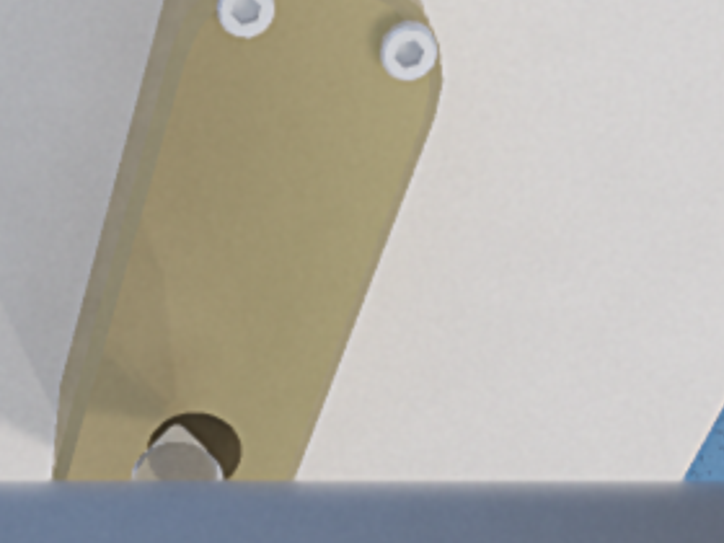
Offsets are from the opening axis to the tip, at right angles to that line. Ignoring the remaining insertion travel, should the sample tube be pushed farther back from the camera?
Yes.
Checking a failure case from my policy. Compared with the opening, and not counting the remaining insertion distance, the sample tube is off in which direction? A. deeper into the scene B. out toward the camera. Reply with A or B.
B
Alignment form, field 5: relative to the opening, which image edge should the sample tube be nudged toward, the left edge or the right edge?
Right edge
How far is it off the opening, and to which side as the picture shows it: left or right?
1.9 mm to the left
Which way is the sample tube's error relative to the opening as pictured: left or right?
Left
